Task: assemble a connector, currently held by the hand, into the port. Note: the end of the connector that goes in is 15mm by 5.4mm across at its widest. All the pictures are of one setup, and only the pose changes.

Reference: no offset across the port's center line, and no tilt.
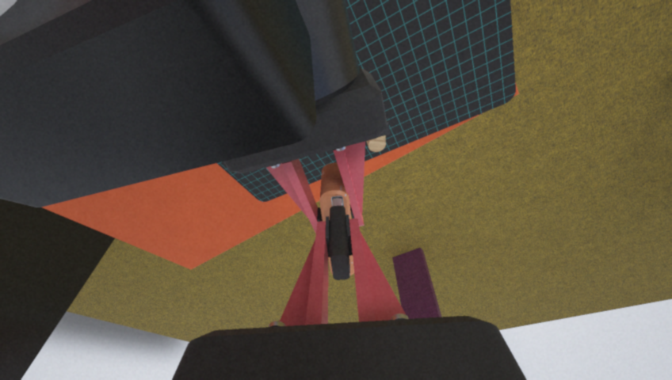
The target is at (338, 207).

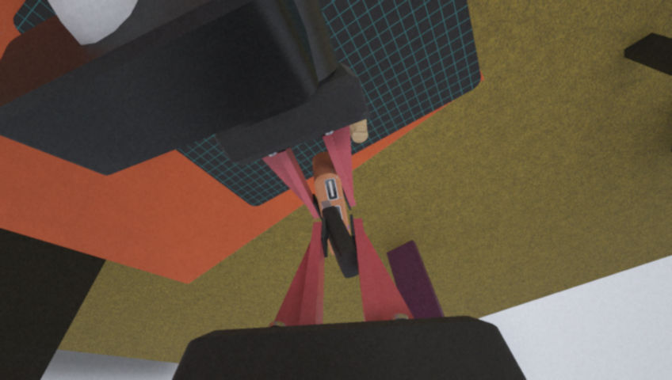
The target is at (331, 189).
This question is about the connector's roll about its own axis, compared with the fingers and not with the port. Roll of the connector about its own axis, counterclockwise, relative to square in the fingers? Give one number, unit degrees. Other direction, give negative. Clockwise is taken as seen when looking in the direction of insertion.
+2

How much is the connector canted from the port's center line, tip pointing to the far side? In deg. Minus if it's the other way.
+1

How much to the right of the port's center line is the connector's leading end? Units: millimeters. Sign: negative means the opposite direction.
-5

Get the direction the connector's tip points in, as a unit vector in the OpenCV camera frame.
[-0.24, -0.46, 0.86]

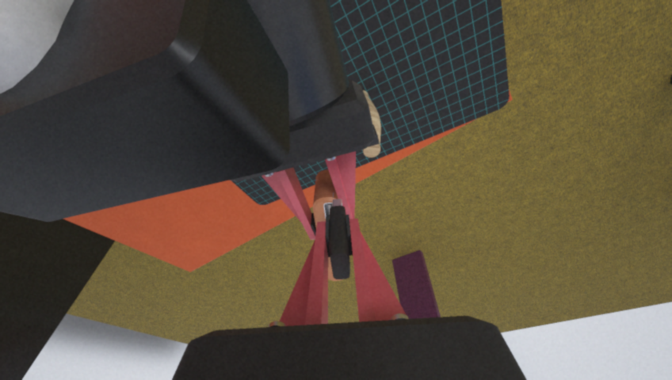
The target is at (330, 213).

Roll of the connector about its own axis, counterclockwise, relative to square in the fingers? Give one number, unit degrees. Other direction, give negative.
+1

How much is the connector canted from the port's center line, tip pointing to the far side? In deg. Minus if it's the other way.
+1

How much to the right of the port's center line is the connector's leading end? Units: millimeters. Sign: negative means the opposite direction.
+5

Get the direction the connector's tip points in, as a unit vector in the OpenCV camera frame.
[0.01, -0.50, 0.87]

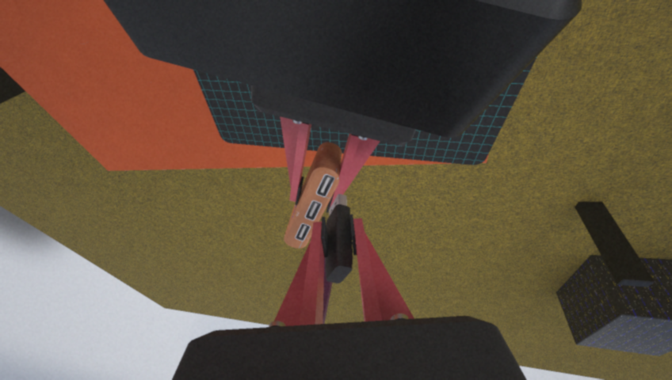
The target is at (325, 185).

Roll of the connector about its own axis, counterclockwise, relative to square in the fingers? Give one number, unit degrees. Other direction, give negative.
-28

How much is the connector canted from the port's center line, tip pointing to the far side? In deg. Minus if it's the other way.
-10

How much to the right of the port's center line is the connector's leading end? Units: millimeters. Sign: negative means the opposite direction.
+9

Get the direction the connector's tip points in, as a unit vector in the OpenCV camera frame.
[0.02, -0.70, 0.72]

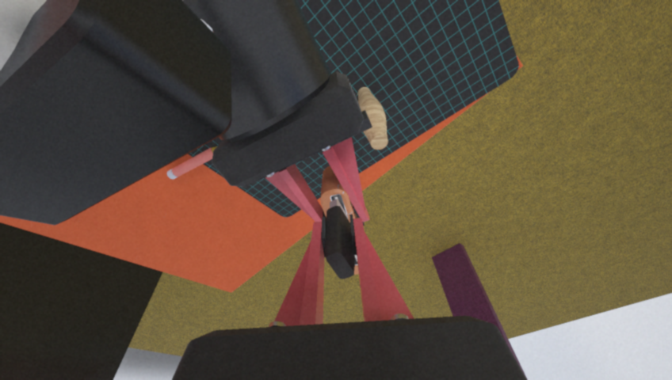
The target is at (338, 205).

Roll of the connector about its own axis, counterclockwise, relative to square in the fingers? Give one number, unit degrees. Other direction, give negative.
+22

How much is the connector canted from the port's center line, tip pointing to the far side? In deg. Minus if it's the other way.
0

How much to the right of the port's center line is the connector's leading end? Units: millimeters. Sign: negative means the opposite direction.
0

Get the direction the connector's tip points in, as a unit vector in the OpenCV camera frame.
[0.02, -0.48, 0.87]

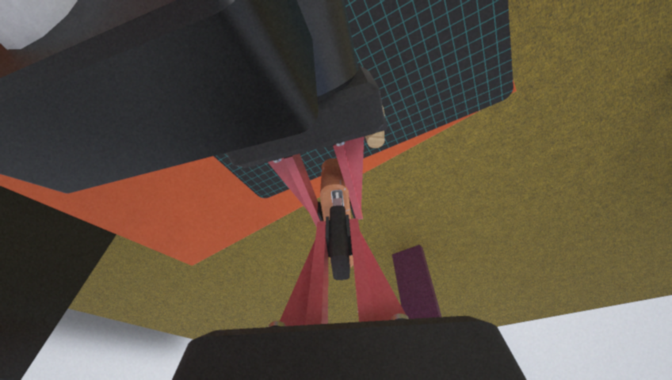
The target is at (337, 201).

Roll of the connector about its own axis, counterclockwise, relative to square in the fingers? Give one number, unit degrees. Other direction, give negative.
0

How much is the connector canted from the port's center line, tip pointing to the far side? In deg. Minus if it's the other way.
0

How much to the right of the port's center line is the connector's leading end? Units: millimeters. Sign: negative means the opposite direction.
0

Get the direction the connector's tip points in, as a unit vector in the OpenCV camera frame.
[0.01, -0.53, 0.85]

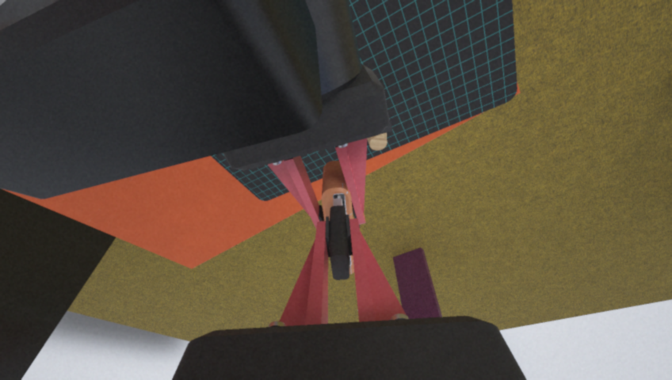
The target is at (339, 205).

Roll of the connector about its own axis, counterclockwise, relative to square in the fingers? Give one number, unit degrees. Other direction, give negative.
0

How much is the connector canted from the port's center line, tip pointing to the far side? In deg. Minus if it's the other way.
0

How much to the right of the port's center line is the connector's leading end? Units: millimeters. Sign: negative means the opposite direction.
-1

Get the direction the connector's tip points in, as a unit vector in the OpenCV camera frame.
[0.02, -0.52, 0.85]

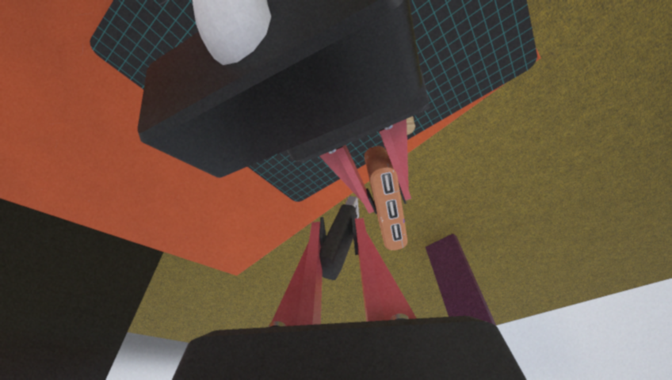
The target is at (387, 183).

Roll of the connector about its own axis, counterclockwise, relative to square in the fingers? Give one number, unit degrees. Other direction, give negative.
+1

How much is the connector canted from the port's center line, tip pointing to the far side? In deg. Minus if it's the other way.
-1

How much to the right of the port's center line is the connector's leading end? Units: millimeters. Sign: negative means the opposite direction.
-23

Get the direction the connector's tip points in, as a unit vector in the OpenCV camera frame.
[0.34, -0.58, 0.74]
